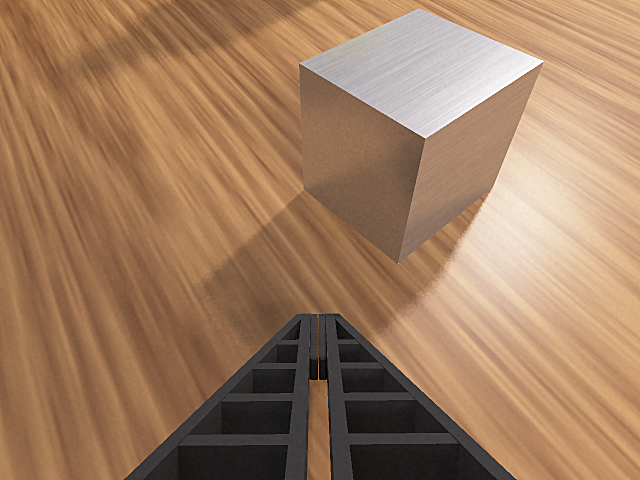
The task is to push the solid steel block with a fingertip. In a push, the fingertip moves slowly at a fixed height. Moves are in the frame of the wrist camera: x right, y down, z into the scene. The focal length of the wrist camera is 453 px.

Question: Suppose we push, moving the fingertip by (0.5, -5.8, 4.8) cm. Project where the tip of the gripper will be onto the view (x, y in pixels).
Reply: (330, 154)

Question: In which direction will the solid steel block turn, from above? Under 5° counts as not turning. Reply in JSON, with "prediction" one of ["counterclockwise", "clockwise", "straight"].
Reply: {"prediction": "clockwise"}

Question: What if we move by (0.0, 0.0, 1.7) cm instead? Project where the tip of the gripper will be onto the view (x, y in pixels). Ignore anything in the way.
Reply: (318, 313)

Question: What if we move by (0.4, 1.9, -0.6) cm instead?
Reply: (334, 394)

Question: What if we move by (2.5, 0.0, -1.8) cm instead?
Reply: (419, 336)

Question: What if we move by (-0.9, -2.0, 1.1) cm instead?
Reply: (291, 251)
